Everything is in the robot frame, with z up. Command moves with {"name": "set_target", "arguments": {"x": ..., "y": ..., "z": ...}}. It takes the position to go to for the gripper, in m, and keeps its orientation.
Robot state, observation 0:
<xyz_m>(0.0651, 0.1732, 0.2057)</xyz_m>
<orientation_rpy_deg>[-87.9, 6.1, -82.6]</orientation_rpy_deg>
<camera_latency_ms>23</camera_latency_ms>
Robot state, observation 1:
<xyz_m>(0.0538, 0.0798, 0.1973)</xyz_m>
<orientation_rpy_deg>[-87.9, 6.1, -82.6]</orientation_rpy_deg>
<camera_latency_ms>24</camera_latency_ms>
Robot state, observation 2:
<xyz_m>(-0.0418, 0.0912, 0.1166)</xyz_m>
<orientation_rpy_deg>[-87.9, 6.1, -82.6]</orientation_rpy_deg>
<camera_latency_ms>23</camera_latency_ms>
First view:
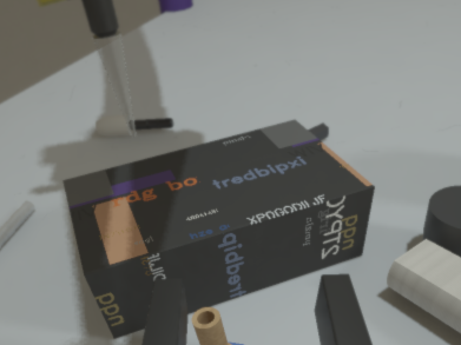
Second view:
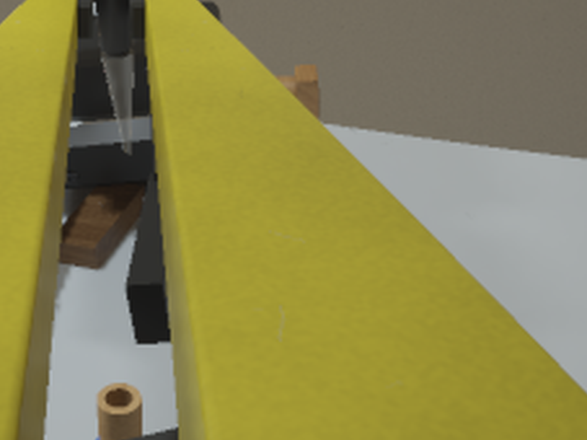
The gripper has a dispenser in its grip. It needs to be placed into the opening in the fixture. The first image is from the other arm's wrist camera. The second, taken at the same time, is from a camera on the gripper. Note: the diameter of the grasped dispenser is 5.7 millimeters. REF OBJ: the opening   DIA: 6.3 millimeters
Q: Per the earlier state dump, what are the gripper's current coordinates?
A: (-0.0418, 0.0912, 0.1166)
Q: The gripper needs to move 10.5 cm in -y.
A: {"name": "set_target", "arguments": {"x": -0.0418, "y": -0.0138, "z": 0.1166}}
